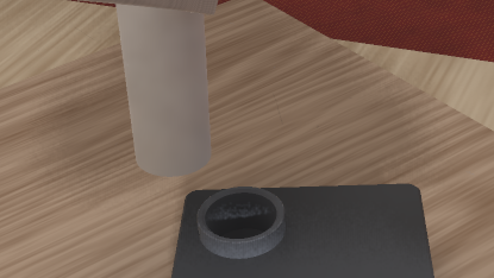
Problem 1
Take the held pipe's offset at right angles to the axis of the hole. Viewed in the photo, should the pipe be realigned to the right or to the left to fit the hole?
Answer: Right
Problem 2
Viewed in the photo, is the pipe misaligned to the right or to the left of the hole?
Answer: Left
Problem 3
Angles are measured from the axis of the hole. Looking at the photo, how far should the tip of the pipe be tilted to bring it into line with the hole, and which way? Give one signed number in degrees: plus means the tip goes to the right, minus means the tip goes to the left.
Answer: 3.7°
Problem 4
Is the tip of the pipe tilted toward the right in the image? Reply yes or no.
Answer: no
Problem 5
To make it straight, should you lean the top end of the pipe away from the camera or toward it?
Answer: toward
